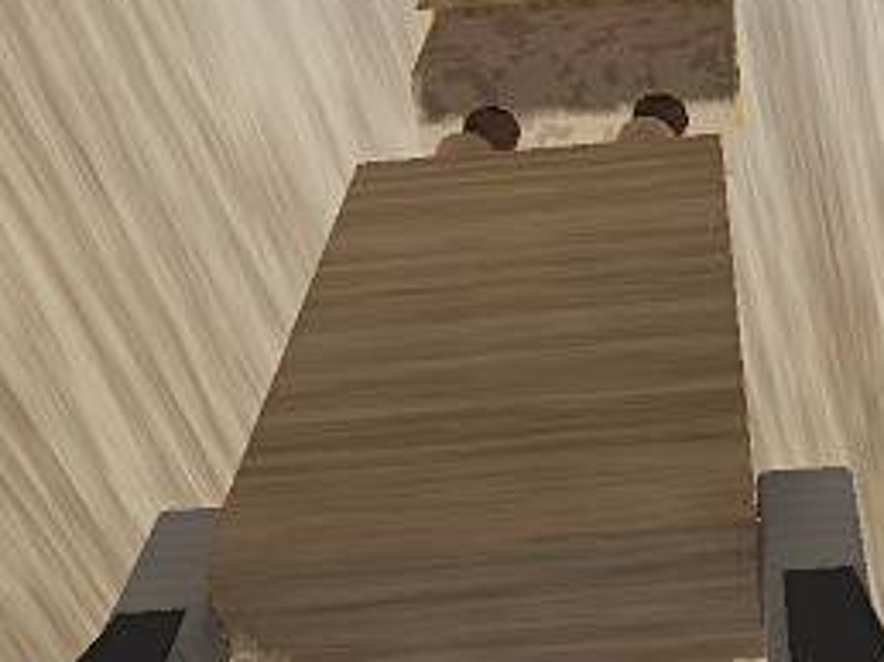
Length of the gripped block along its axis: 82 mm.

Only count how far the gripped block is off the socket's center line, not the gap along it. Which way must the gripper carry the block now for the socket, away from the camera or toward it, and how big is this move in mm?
Away from the camera, 3 mm.
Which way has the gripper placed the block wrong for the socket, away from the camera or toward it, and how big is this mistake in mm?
Toward the camera, 3 mm.
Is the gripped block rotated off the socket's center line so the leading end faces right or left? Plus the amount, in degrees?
Left, 1°
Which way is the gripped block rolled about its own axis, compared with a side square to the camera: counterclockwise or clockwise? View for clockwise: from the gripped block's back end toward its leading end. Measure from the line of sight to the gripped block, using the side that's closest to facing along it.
Counterclockwise
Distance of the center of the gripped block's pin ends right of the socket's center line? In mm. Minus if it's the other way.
-2
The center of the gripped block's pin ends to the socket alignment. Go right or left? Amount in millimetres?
Right, 2 mm
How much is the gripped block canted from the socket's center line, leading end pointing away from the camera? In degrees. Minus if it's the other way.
0
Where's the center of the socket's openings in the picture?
(575, 126)
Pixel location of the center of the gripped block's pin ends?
(555, 148)
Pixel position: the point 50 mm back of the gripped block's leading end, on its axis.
(525, 377)
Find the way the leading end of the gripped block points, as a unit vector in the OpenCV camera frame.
[-0.04, -0.47, 0.88]
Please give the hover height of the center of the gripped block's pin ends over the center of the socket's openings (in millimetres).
13 mm
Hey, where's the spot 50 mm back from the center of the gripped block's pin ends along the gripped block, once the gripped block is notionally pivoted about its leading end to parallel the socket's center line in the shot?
(517, 378)
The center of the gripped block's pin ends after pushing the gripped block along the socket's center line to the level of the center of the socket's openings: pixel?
(562, 104)
